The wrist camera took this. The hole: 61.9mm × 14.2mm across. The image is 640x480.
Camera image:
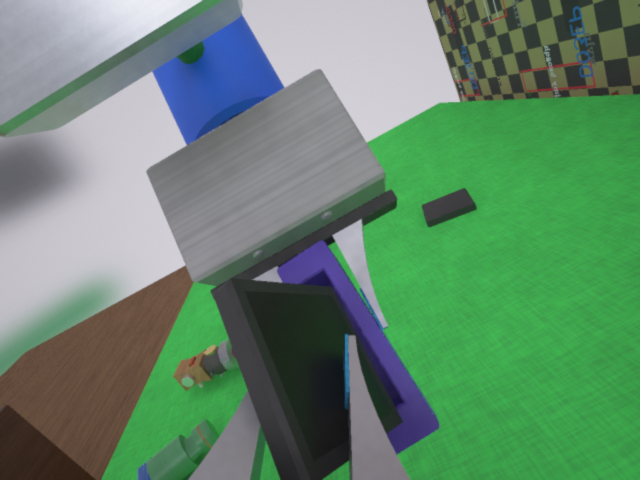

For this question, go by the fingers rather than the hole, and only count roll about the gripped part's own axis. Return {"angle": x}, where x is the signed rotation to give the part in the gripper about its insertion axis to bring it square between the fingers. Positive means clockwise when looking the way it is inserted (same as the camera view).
{"angle": 33}
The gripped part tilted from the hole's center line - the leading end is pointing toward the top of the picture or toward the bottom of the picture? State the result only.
up
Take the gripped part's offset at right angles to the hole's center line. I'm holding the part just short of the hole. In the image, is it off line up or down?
down
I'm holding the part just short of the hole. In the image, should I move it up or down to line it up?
up
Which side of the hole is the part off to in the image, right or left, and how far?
Right, 5 mm
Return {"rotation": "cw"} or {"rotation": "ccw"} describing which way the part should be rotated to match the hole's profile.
{"rotation": "ccw"}
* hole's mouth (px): (345, 339)
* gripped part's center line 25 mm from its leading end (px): (323, 361)
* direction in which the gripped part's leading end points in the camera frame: [0.54, 0.14, 0.83]
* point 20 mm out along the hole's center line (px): (334, 334)
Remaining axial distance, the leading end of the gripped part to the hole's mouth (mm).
Hard to tell from nearly end-on: probably 0 to 15 mm. A look from the side would help.
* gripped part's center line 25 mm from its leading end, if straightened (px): (345, 349)
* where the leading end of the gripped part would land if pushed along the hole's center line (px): (359, 354)
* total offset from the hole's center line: 8 mm
